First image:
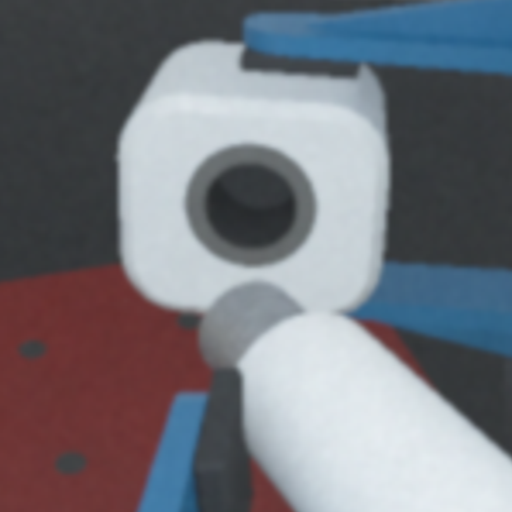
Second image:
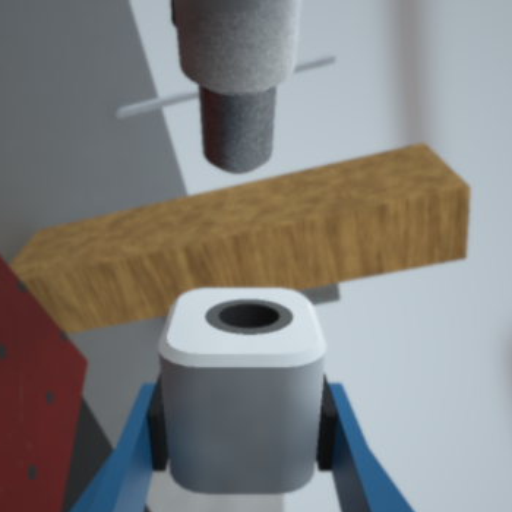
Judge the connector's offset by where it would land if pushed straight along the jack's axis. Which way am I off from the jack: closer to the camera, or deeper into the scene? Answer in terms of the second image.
Closer to the camera.

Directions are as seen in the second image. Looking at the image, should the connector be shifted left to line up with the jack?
No

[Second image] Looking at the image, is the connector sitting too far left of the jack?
Yes

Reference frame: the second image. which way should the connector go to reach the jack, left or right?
right

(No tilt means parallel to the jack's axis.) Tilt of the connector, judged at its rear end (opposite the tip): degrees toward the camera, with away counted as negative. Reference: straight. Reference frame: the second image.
28°
